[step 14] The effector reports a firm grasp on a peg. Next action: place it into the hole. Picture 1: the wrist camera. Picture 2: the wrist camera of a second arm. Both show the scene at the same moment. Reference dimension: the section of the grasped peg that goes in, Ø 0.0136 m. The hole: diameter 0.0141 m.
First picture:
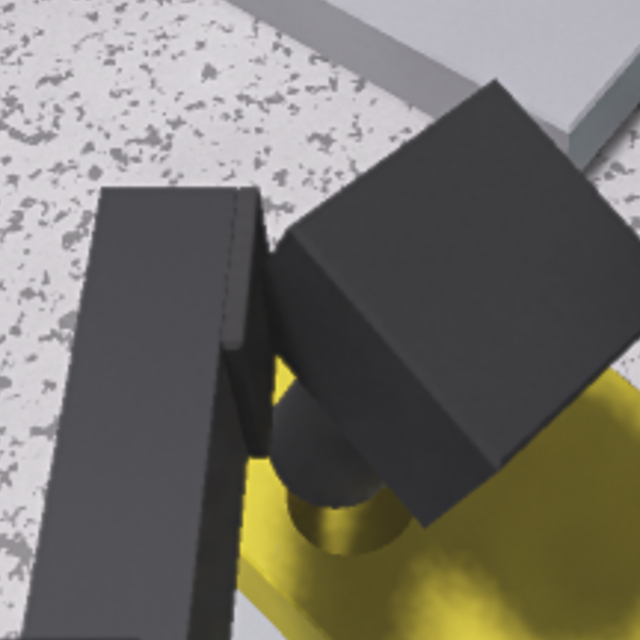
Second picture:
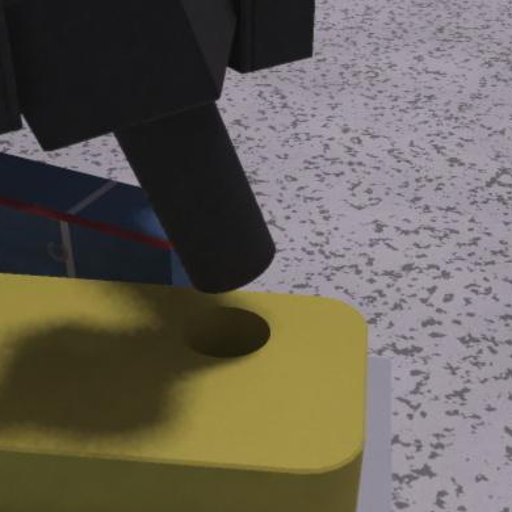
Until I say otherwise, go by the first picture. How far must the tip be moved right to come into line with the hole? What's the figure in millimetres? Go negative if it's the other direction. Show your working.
Tip at [331, 441], hole at [352, 492]
Gap along the axis ≈ 11.6 mm
Pushed straight in, it lands at [339, 491]
Its miss has a component of 13.1 px left
Scale that way ≈ 9.48 px/mm
Offset = 13.1 / 9.48 = 1.4 mm
Answer: 1.4
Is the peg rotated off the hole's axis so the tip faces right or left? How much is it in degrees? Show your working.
Tip at [331, 441]
30 mm back along its center line: [429, 334]
If it were straight, that would be at [307, 277]
The difference has a component of 112.4 px right
At about 11.92 px/mm, that's 112.4 / 11.92 = 9.4 mm
Its tail end leans asin(9.4 / 30) = 18° that way, so its tip points left
Answer: left, 18°
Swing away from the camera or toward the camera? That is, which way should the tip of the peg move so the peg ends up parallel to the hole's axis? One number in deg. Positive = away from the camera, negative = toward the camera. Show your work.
Tip at [331, 441]
30 mm back along its center line: [429, 334]
If it were straight, that would be at [307, 277]
The difference has a component of 60.8 px toward the camera
At about 10.1 px/mm, that's 60.8 / 10.1 = 6.0 mm
Its tail end leans asin(6.0 / 30) = 12° that way, so its tip points away from the camera
Answer: -12
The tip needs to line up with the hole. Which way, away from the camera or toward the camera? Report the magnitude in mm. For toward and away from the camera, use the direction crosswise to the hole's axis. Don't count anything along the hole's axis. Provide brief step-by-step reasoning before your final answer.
The first picture: tip at [331, 441], hole at [352, 492]
The second picture: tip at [232, 262], hole at [225, 331]
Let g be the gap along the axis, d the offset away from the first picture's camera, and s the offset to the right in the first picture
s ≈ -1.4 mm
In the first picture it looks 5.2 mm out along the axis: 0.43 g + 0.9 d + 0.01 s = 5.2
In the second picture it looks 10.0 mm out along the axis: 0.83 g - 0.39 d - 0.4 s = 10.0
Solving: g = 11.5 mm, d = 0.3 mm
Answer: toward, 0.3 mm
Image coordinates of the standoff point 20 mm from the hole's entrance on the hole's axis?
[340, 401]
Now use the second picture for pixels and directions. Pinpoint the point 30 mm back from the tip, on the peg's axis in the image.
[143, 72]
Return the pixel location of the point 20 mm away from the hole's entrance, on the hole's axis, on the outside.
[223, 211]
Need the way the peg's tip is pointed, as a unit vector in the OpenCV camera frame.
[0.33, 0.61, 0.72]
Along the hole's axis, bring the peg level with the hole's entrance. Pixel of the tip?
[232, 328]
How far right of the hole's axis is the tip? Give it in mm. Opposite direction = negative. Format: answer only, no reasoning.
1.2
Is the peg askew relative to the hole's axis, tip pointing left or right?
right
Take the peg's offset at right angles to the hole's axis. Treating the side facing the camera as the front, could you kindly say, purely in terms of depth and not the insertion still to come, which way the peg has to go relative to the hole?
Toward the front
